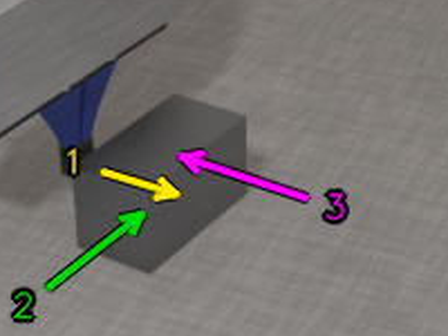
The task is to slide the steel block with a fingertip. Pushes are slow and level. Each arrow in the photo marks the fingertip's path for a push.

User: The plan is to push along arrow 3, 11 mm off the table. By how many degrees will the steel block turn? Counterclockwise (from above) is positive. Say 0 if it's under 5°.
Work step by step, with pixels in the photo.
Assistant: The push goes from [306, 197] to [182, 156].
In the photo, it goes mostly left.
The center of mass is at [162, 180]. Projected to the push's height, it's at [163, 199].
The push's line passes above the center of mass.
Pushing left, above the center of mass, turns it counterclockwise.
Answer: 41
